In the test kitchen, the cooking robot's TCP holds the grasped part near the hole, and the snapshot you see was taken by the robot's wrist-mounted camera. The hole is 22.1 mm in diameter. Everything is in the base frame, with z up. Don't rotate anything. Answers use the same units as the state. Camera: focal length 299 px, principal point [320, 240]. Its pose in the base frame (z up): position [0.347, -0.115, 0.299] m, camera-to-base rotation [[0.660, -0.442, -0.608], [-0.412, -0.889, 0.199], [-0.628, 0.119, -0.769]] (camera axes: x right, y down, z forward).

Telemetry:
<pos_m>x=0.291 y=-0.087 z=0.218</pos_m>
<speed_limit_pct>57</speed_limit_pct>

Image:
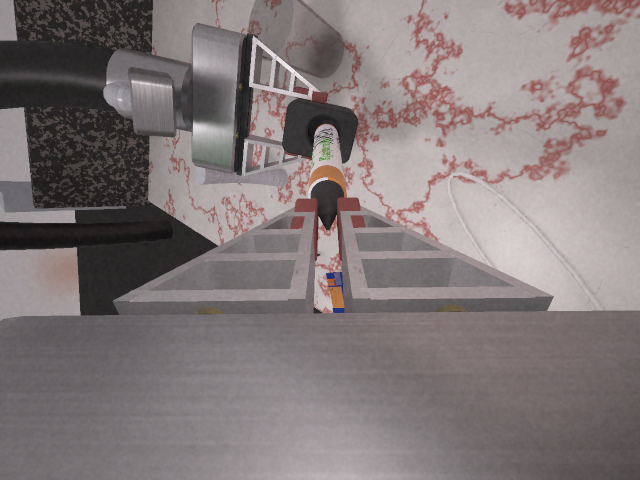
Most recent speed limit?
57%
